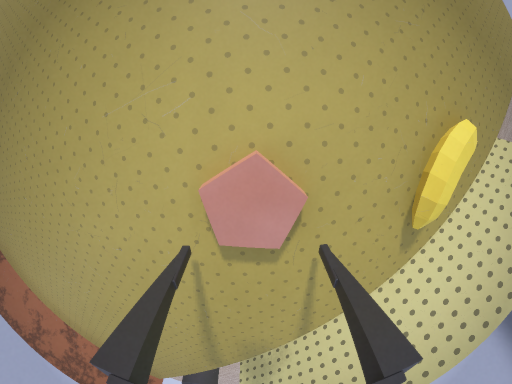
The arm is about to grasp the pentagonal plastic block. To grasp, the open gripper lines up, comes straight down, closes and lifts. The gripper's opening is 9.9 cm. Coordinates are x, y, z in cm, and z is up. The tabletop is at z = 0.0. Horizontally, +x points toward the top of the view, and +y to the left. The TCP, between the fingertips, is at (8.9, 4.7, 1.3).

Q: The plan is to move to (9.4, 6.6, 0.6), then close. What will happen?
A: A finger catches its edge, and pushes it aside.

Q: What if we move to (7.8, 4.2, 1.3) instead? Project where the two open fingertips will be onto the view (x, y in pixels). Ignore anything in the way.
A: (199, 261) and (322, 259)

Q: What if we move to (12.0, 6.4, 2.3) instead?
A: (157, 221) and (305, 222)

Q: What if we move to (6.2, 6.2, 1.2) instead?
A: (180, 272) and (296, 274)
